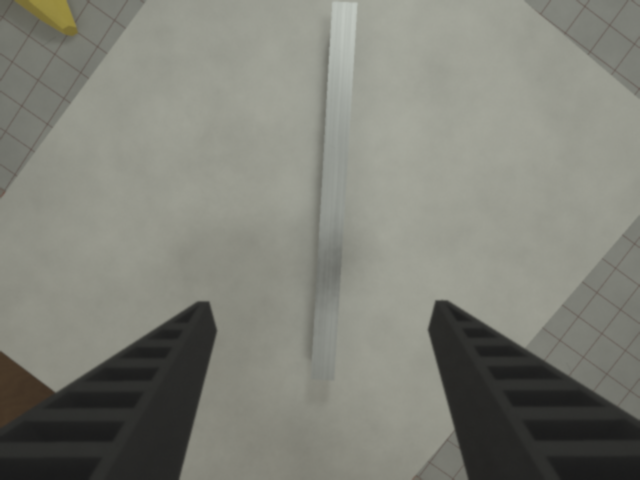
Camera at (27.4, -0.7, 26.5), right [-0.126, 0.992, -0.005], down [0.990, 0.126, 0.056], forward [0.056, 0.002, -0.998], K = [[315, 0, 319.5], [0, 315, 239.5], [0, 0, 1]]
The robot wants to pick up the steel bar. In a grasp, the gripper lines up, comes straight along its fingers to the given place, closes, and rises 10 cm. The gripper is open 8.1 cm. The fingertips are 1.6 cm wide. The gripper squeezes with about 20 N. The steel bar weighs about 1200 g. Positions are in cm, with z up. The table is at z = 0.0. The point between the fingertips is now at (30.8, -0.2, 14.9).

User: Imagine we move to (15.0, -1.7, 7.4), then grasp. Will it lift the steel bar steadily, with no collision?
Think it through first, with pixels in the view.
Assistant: Open fingertips: (262, 9) and (401, 7)
Their height above the table: 7.4 cm
Way in: clear.
Between the pads: nothing. They close 4.4 cm short of it.
Answer: No
